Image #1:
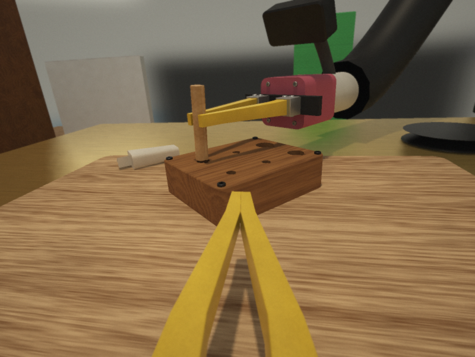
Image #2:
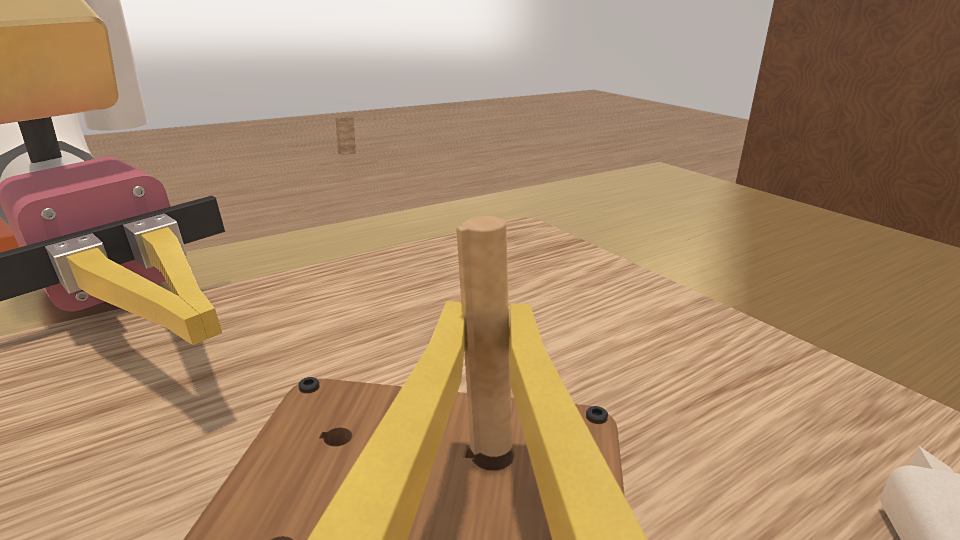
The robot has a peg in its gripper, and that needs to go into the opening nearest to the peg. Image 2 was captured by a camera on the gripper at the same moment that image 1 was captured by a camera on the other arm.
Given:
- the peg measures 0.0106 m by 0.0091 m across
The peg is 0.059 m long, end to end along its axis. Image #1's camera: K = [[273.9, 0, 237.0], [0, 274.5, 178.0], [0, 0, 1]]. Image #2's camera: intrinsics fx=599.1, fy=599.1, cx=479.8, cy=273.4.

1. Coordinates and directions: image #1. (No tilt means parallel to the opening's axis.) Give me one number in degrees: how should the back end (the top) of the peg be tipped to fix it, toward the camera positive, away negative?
-3°

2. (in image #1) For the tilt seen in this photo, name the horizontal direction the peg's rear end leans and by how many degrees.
Right, 2°

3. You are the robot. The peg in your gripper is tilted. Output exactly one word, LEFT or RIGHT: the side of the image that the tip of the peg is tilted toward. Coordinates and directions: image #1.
LEFT

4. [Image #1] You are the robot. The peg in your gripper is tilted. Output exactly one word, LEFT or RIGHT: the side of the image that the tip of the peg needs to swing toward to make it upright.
RIGHT

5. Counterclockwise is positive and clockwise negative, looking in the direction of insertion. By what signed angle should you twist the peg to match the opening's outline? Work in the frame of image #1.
-34°

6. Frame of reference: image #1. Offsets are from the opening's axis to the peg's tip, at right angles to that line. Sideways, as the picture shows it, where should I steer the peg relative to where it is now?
Further right
